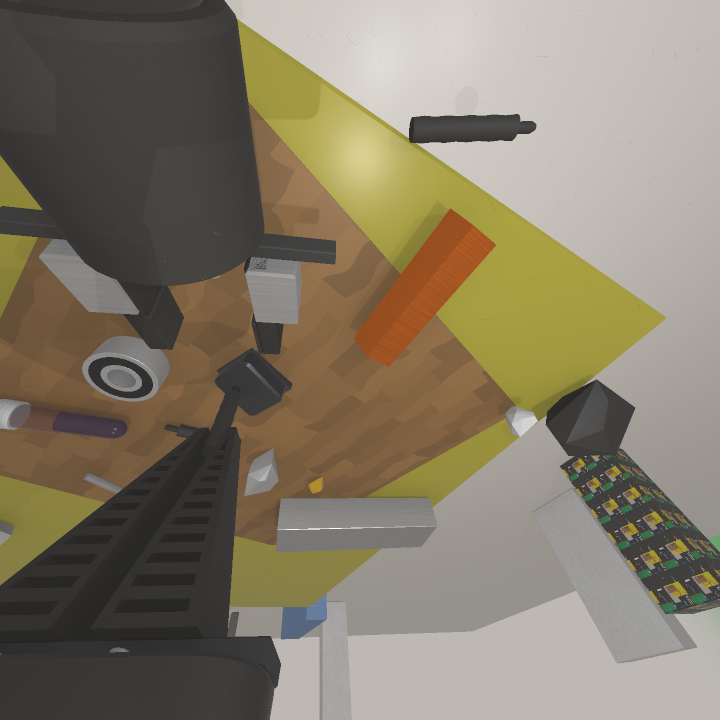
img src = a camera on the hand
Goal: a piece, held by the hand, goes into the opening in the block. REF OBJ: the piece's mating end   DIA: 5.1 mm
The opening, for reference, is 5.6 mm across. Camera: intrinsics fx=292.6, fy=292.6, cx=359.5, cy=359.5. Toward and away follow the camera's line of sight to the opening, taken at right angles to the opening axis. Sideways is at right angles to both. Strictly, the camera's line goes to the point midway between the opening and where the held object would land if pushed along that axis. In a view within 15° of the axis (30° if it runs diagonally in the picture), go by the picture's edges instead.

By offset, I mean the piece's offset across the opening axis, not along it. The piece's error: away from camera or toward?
Toward the camera.
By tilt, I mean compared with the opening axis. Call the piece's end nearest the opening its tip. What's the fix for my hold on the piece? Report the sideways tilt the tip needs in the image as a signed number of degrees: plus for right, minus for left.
6°
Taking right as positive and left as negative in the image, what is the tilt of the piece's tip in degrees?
-6°
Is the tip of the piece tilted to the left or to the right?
The tip is tilted to the left.
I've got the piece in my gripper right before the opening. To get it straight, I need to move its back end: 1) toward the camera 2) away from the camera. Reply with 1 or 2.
2
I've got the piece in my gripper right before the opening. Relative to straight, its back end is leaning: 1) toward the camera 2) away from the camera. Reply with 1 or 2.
1
